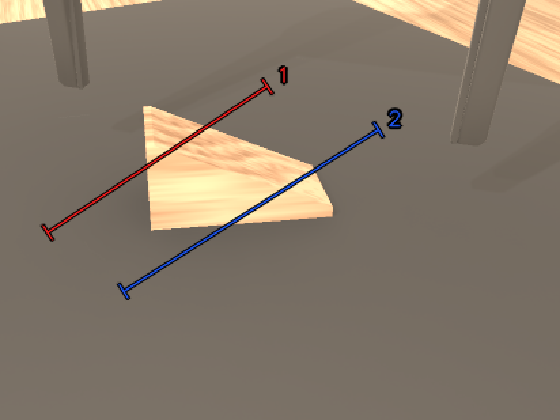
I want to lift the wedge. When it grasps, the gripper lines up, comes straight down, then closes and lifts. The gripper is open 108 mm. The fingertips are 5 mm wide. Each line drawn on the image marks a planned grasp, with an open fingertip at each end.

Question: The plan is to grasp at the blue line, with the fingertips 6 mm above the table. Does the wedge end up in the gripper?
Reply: No.
